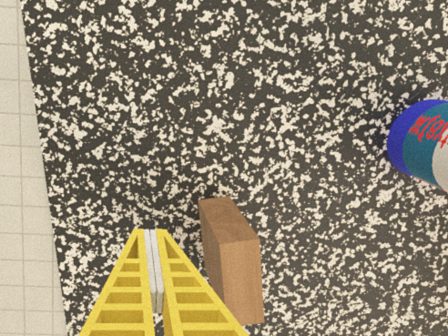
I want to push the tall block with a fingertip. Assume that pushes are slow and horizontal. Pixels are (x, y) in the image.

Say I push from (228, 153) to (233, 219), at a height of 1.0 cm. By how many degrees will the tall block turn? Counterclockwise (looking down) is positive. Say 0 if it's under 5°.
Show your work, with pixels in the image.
In the image, it goes mostly down.
The center of mass is at (228, 255). Projected to the push's height, it's at (220, 240).
The push's line passes right of the center of mass.
Pushing down, right of the center of mass, turns it clockwise.
Answer: -10
